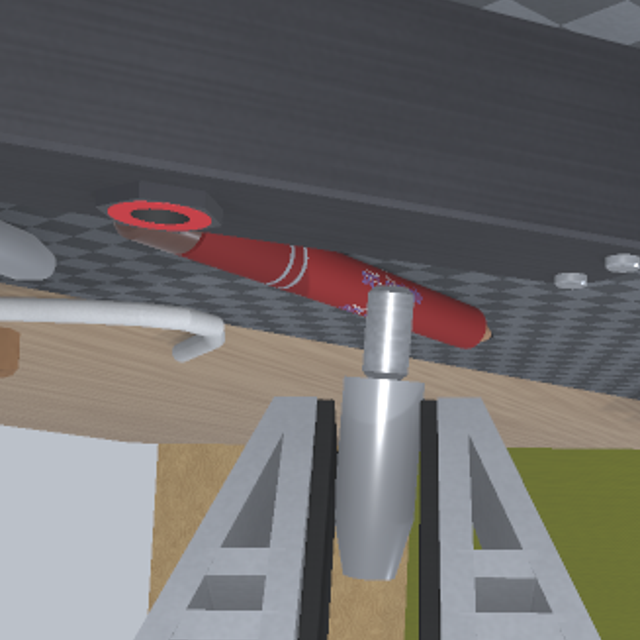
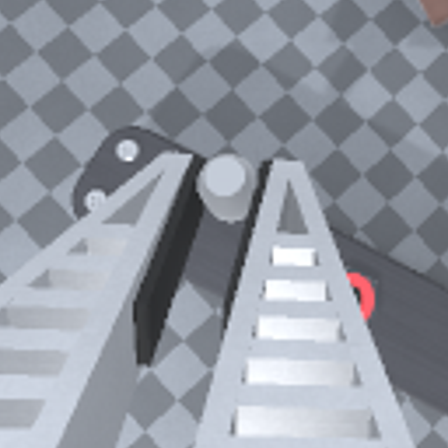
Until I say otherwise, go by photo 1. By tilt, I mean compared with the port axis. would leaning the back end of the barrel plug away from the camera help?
no
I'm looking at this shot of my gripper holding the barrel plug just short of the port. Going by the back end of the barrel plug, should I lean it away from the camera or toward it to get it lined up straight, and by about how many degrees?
Toward the camera, 7°
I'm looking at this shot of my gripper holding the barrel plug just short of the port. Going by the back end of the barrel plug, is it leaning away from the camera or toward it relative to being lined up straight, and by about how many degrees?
Away from the camera, 7°
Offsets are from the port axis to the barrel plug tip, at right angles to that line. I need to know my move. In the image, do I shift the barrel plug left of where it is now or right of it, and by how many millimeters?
Left of it, 25.9 mm
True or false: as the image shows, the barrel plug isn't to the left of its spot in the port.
True
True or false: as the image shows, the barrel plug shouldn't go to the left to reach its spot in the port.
False
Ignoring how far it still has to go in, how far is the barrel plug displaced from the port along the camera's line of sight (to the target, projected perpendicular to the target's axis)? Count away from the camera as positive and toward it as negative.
+14.8 mm
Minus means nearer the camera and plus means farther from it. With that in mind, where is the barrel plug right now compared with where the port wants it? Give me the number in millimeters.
+14.8 mm
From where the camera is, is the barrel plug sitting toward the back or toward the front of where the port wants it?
back
